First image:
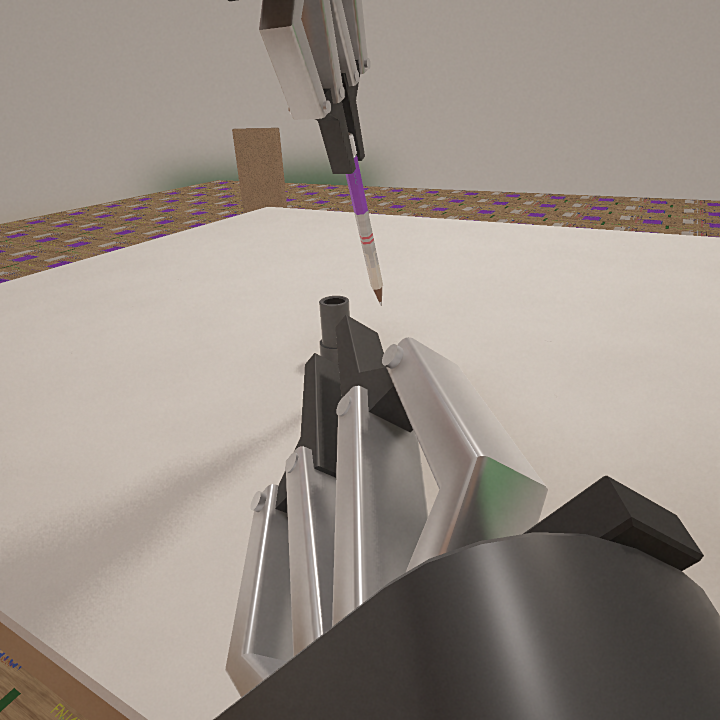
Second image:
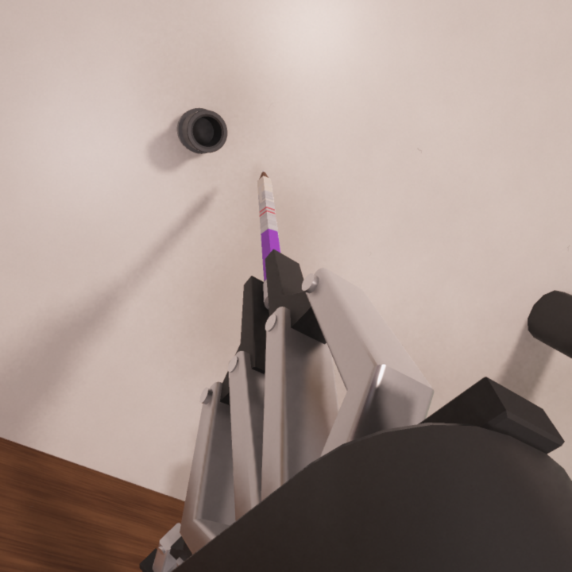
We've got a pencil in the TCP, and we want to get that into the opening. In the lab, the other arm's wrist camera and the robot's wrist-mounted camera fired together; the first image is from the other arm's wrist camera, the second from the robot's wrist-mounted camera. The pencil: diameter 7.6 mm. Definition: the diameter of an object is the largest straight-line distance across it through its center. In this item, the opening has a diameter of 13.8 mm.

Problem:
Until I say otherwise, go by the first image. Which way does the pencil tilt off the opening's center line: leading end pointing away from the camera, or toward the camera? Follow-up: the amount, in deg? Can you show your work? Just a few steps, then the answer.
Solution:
If it were straight, the pencil would be seen about 69° from end-on
It's seen about 51° from end-on
Its back end leans 69 - 51 = 18° toward the camera, so its leading end points away from the camera
=> 18° away
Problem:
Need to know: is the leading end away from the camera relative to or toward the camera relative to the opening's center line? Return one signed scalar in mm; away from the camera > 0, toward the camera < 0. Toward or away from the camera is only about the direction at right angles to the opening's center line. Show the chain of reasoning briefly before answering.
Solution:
Leading end at (381, 305), opening at (334, 300)
Gap along the axis ≈ 0.3 mm
Pushed straight in, it lands at (381, 306)
Its miss has a component of 8.0 px toward the camera
Scale that way ≈ 0.55 px/mm
Offset = 8.0 / 0.55 = 14.5 mm
=> -14.5
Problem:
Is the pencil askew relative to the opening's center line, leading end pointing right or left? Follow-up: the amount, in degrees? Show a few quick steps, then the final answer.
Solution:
Leading end at (381, 305)
50 mm back along its center line: (366, 236)
If it were straight, that would be at (379, 223)
The difference has a component of 14.2 px left
At about 1.79 px/mm, that's 14.2 / 1.79 = 7.9 mm
Its back end leans asin(7.9 / 50) = 9° that way, so its leading end points right
=> 9° right
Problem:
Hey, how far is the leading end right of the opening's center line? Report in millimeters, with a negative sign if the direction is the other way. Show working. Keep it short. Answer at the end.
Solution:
Leading end at (381, 305), opening at (334, 300)
Gap along the axis ≈ 0.3 mm
Pushed straight in, it lands at (381, 306)
Its miss has a component of 46.9 px right
Scale that way ≈ 1.6 px/mm
Offset = 46.9 / 1.6 = 29.3 mm
=> 29.3
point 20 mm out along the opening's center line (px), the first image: (332, 270)
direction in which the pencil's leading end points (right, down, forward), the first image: [0.19, 0.69, 0.70]
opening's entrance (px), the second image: (207, 131)
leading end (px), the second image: (263, 170)
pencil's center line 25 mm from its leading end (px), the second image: (265, 191)
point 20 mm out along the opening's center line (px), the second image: (213, 132)
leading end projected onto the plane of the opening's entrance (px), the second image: (263, 170)
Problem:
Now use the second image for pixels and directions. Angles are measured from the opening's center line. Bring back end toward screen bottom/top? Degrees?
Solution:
Toward screen top, 17°
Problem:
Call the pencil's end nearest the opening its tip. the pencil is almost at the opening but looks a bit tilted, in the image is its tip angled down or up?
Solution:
its tip is angled up.
